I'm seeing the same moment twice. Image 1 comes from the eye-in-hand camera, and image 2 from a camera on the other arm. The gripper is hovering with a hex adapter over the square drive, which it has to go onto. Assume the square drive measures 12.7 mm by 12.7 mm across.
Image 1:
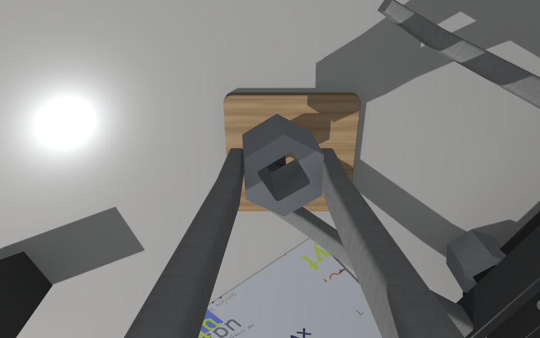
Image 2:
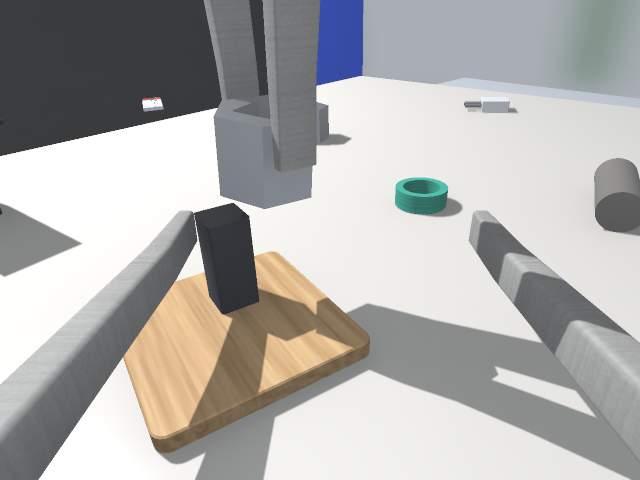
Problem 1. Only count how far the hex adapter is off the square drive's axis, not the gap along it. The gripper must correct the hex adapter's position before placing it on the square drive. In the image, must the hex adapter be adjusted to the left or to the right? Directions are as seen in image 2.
To the left
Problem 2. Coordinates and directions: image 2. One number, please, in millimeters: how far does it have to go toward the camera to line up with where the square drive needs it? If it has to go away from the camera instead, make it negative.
+2.8 mm
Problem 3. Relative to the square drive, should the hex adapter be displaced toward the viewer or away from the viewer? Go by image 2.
Toward the viewer
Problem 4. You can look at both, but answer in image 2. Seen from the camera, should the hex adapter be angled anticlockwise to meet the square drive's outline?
No
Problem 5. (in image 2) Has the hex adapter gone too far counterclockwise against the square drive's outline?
Yes
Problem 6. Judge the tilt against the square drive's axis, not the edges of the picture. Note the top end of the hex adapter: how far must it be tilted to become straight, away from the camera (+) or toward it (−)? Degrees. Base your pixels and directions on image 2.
4.2°
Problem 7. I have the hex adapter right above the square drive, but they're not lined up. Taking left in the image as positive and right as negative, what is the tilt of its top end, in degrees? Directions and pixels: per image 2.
-3.5°
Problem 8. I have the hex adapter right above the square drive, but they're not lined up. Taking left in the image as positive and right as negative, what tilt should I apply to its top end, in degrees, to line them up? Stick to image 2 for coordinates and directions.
3.5°
